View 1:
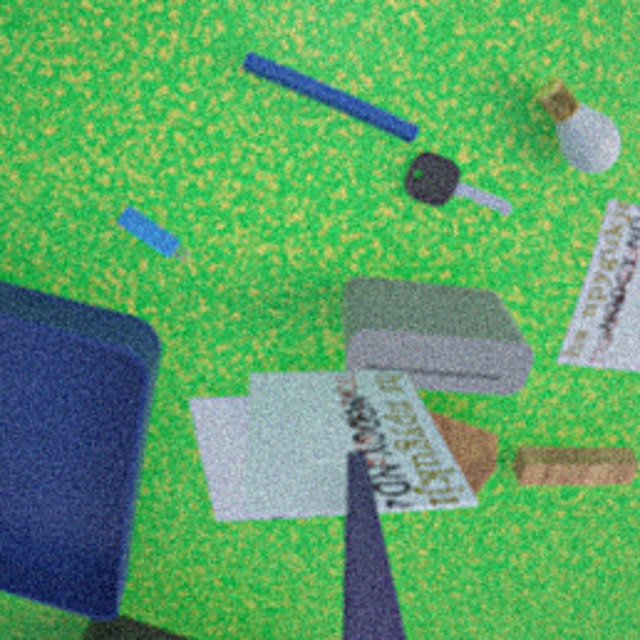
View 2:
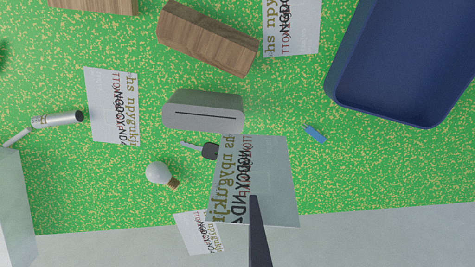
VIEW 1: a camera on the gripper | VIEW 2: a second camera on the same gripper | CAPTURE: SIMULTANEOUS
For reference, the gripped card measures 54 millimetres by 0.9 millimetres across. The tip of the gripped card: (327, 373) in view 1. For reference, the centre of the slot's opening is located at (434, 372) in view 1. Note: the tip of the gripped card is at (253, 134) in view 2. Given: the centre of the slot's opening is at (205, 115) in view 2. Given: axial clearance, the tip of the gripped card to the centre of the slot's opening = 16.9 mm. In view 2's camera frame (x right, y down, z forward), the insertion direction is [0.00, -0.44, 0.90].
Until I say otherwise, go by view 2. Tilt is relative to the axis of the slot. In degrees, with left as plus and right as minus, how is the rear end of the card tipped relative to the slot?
+3°
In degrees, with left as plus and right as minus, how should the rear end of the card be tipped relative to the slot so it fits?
-3°
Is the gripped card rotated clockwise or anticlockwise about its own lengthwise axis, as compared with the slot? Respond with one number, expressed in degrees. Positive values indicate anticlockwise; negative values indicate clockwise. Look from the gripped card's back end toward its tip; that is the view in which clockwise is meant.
6
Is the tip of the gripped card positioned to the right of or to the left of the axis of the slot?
right
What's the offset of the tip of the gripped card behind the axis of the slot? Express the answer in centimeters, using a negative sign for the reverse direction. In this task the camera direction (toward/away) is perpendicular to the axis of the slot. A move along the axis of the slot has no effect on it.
0.8
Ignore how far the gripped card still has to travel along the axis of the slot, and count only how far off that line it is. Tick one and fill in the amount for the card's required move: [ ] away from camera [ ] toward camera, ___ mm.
Toward camera, 8 mm
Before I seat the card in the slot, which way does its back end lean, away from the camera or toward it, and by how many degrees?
Away from the camera, by 11 degrees.
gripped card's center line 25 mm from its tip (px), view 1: (335, 402)
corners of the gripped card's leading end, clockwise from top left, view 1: (254, 373), (399, 370), (399, 372), (254, 375)
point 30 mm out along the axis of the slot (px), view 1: (448, 418)
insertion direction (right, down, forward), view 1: [0.00, -0.44, 0.90]
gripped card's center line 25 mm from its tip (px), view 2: (253, 154)
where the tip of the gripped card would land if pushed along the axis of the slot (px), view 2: (252, 126)
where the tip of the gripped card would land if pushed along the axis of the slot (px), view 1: (326, 348)
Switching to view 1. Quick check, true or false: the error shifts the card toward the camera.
True
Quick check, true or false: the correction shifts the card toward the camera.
False
